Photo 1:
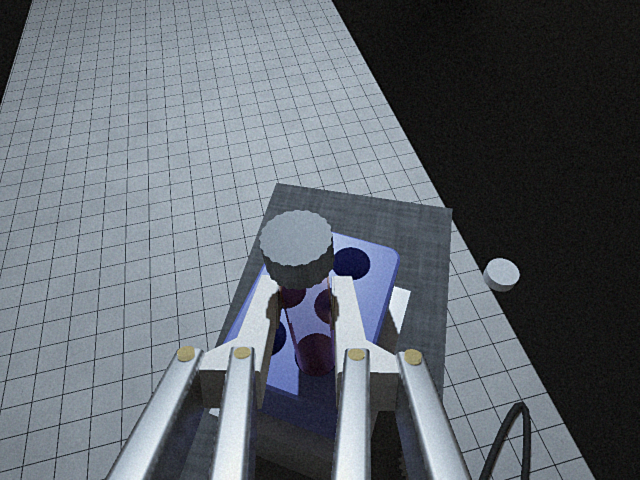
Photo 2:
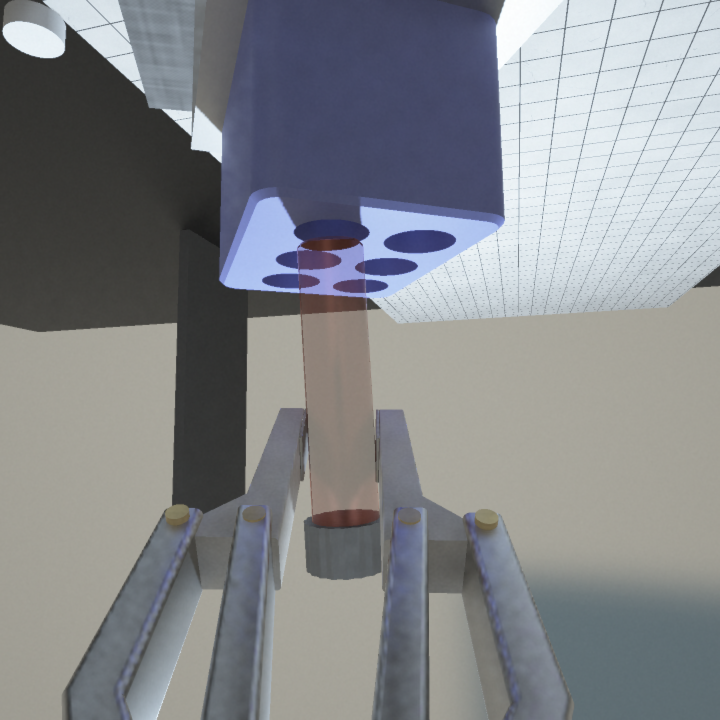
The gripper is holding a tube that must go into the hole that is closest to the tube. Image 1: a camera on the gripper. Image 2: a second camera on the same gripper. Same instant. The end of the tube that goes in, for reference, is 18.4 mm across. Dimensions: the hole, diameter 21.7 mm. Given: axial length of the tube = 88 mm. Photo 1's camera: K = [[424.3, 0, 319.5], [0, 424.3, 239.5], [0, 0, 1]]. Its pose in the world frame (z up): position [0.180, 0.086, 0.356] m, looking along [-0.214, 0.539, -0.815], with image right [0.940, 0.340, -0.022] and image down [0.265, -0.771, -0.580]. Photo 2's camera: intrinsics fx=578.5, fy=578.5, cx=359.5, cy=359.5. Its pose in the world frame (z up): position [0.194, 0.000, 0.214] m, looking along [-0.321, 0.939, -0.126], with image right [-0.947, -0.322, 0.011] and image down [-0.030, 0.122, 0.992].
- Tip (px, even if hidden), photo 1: (317, 358)
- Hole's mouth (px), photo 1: (316, 354)
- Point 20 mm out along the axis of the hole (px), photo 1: (315, 338)
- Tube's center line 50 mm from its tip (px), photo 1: (307, 301)
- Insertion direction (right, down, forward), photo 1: [0.02, 0.58, 0.81]
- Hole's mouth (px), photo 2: (331, 233)
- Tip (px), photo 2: (329, 243)
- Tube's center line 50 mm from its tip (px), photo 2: (340, 424)
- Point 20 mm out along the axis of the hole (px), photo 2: (332, 302)
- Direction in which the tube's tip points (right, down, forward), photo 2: [-0.06, -1.00, 0.05]
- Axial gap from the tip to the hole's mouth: 4 mm
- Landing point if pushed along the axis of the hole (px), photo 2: (329, 228)
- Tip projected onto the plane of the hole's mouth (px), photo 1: (317, 361)
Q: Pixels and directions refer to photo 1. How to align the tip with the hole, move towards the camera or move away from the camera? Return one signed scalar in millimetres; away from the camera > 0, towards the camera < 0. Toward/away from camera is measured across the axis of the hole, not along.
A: 4
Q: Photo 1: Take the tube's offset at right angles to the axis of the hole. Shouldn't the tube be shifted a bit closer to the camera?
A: No
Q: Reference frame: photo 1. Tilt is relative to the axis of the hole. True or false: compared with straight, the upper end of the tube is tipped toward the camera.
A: False
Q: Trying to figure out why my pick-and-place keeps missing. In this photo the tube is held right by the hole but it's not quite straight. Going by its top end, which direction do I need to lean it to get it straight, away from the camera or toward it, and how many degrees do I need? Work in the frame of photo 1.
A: Toward the camera, 5°
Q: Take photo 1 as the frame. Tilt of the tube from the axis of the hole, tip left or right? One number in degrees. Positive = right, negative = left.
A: 2
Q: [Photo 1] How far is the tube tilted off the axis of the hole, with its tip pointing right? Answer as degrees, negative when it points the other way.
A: 2
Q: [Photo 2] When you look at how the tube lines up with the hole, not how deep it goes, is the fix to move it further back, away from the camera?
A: Yes
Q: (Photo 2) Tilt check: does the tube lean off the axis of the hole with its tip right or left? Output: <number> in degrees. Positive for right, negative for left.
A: -3
